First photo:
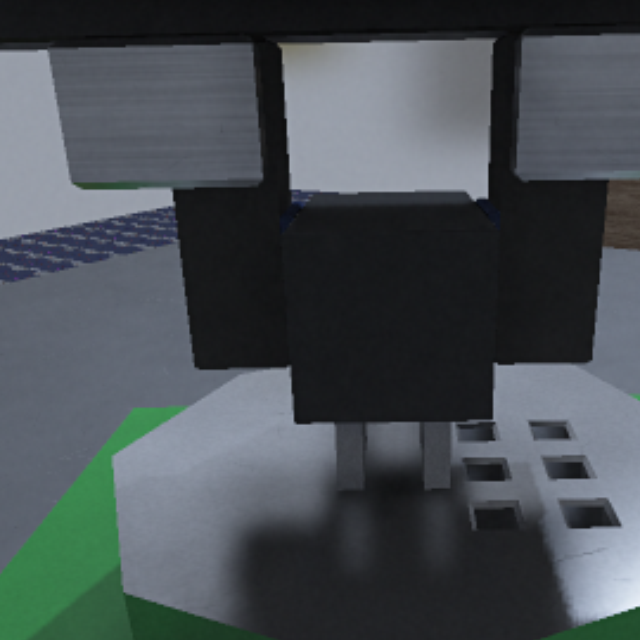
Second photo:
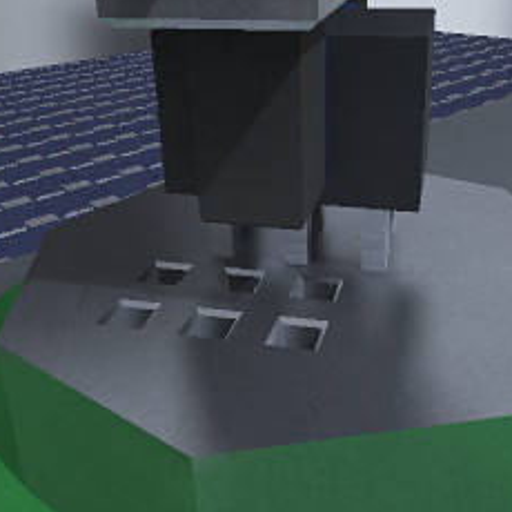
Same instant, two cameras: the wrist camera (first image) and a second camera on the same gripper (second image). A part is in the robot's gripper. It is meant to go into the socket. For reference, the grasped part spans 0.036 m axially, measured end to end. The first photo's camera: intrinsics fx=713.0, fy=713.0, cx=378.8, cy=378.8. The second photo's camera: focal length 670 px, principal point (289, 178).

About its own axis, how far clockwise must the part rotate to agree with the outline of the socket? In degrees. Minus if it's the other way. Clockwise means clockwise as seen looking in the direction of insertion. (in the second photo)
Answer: +0.8
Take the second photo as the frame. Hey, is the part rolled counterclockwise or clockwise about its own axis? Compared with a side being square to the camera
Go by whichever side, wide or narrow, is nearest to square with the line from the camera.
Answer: Clockwise
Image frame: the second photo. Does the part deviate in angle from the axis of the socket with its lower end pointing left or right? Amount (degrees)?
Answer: 0.8° left
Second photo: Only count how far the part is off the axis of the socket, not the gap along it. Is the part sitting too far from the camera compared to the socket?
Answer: Yes
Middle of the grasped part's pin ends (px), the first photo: (393, 444)
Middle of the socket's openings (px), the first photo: (526, 467)
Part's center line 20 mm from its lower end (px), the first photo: (391, 321)
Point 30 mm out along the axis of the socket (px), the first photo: (535, 266)
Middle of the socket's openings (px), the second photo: (225, 300)
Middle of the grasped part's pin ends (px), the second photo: (306, 241)
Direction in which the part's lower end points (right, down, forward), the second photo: [0.02, 0.93, 0.37]
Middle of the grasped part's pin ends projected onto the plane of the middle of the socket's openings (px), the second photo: (306, 244)
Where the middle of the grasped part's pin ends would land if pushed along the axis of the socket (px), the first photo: (393, 447)
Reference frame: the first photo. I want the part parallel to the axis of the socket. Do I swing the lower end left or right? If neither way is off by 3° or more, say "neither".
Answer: neither
